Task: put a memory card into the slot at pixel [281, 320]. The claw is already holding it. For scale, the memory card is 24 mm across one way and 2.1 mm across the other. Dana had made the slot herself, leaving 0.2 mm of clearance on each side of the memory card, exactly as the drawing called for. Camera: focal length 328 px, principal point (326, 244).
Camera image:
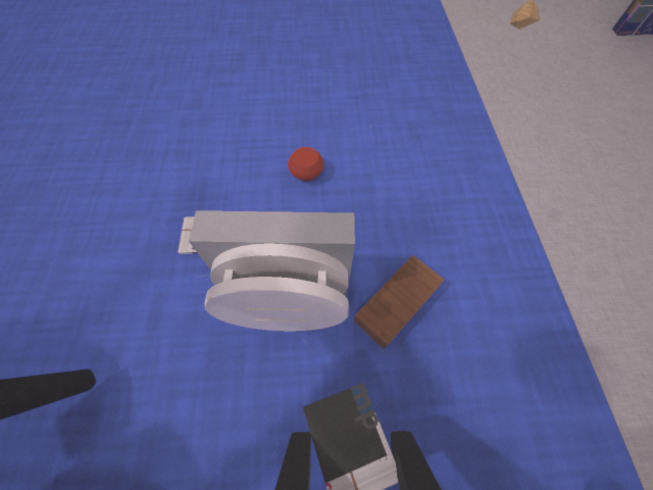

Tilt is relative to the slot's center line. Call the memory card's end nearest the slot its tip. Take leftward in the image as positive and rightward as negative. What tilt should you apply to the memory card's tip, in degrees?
-21°
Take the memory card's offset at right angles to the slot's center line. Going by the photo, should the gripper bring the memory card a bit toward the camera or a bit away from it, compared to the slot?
A bit away from the camera, 8 mm.
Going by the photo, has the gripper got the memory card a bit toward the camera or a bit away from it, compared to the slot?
A bit toward the camera, 8 mm.
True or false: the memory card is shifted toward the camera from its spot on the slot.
True
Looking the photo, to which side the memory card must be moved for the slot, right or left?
Left
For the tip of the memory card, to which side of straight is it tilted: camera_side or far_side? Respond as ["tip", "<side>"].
["tip", "far_side"]
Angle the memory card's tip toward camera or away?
toward
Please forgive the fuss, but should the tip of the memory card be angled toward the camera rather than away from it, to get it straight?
Yes
